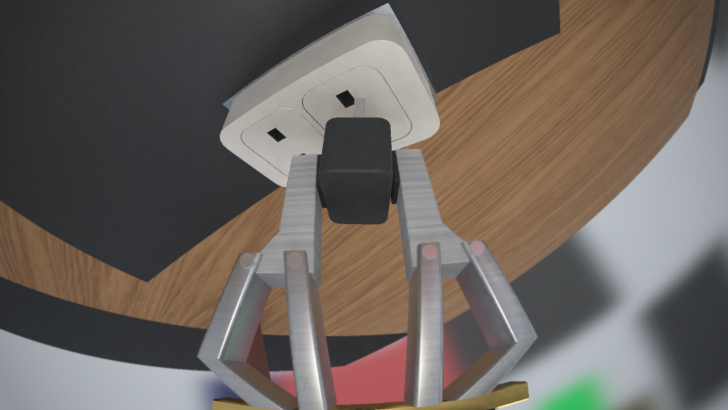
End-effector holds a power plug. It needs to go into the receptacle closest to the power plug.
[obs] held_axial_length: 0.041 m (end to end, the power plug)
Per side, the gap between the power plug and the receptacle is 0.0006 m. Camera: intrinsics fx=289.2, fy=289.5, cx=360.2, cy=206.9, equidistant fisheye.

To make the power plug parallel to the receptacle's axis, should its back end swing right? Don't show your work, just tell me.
Yes
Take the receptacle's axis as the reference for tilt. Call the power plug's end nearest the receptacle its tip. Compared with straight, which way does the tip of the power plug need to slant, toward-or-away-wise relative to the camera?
Away from the camera
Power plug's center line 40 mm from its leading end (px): (357, 200)
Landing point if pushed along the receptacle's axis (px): (360, 117)
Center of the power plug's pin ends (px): (360, 121)
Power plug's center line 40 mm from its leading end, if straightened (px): (363, 198)
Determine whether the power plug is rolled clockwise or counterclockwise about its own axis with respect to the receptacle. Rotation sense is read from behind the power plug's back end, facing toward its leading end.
Clockwise
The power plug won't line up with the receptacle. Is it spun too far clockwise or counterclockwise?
It's spun 28° too far clockwise.
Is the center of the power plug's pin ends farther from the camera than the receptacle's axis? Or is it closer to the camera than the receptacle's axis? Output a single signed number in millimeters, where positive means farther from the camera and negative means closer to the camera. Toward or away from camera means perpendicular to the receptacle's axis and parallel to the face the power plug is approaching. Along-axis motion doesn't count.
+1.1
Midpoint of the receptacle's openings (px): (359, 115)
